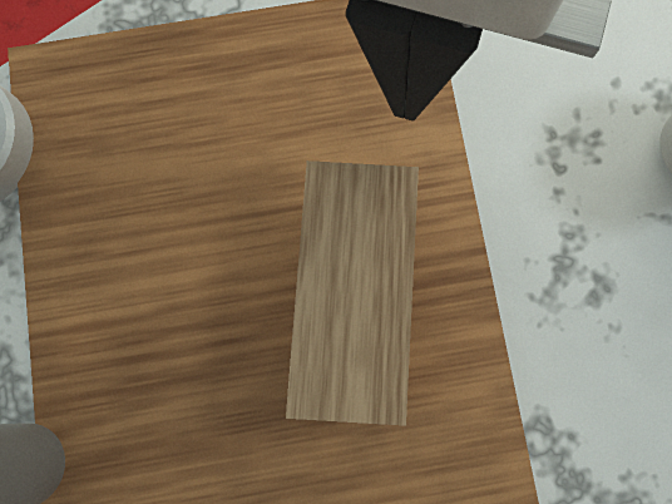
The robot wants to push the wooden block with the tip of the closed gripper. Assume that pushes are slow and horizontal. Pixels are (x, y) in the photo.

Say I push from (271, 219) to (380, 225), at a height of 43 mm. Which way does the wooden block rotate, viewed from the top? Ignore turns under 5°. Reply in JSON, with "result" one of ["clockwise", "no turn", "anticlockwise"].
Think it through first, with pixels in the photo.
In the photo, it goes mostly right.
The center of mass is at (357, 295).
The push's line passes above the center of mass.
Pushing right, above the center of mass, turns it clockwise.
Answer: {"result": "clockwise"}
